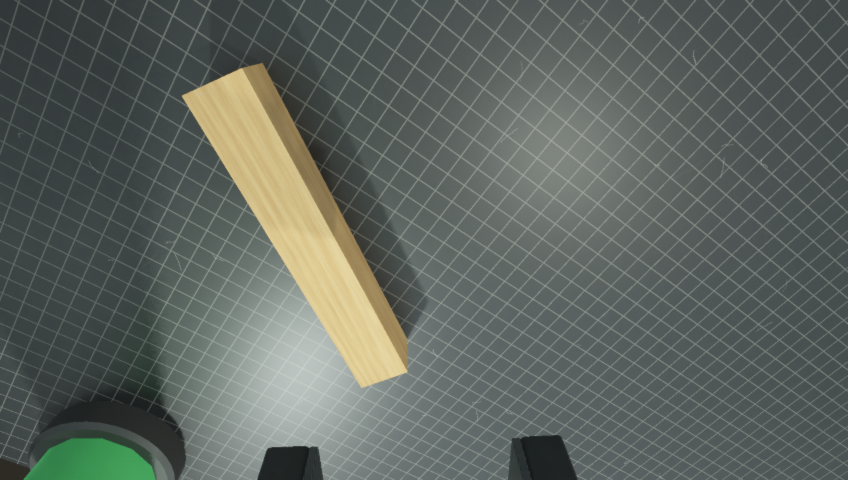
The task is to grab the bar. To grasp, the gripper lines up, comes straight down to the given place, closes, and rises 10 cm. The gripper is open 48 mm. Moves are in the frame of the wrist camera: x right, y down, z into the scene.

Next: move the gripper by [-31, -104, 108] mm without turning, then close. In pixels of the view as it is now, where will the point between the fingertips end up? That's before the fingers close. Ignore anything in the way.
[357, 153]

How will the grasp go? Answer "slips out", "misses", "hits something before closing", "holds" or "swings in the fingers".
hits something before closing
